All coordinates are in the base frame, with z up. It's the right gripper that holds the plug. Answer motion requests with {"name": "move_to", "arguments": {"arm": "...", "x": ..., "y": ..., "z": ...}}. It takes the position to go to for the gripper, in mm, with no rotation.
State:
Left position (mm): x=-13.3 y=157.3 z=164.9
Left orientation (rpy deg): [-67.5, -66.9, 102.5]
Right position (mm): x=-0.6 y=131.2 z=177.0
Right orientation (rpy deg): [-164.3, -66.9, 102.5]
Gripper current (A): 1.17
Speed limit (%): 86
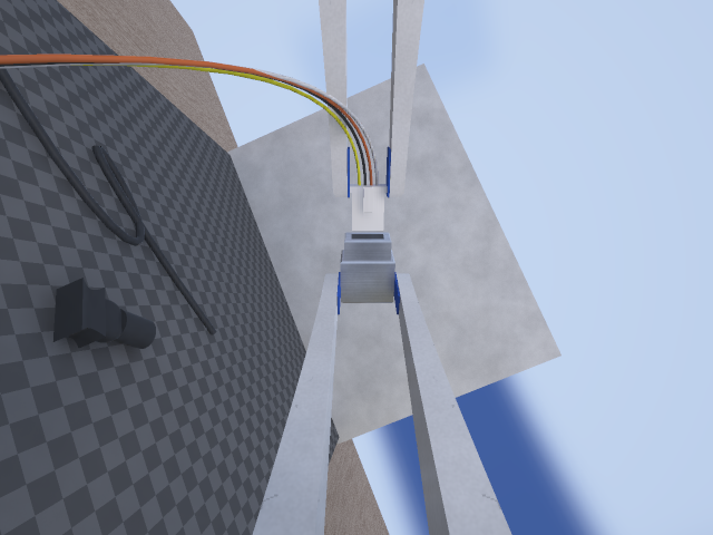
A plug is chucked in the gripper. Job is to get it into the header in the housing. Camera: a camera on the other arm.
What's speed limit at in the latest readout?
86%
